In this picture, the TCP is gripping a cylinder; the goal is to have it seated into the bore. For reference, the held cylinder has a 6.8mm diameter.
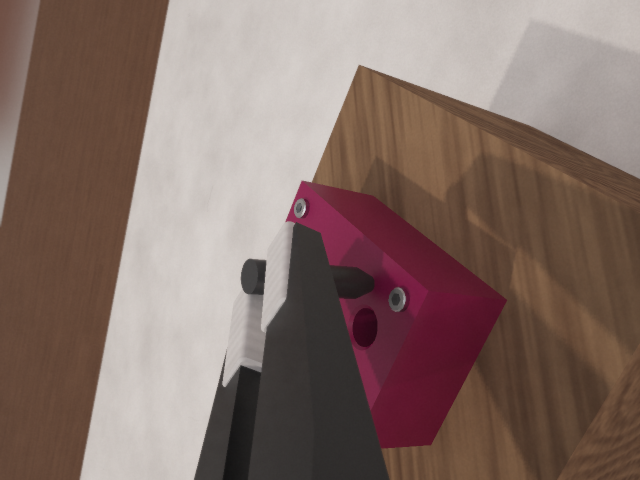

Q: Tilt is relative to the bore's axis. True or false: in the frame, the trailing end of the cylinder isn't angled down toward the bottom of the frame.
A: False
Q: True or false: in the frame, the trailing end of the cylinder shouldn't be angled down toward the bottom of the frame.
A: True
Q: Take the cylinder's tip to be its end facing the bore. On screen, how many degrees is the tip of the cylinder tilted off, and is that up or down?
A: 2.3°, up
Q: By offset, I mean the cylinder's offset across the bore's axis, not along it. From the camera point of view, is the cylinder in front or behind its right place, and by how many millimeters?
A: In front, 1 mm
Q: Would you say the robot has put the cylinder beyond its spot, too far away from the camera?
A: No
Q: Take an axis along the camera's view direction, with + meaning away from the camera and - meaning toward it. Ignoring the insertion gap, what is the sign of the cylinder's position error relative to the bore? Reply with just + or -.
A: -
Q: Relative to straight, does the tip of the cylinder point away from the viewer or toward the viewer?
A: toward
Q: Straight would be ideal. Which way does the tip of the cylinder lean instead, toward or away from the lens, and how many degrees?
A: Toward the lens, 2.5°
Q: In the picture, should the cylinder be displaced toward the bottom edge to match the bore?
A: Yes
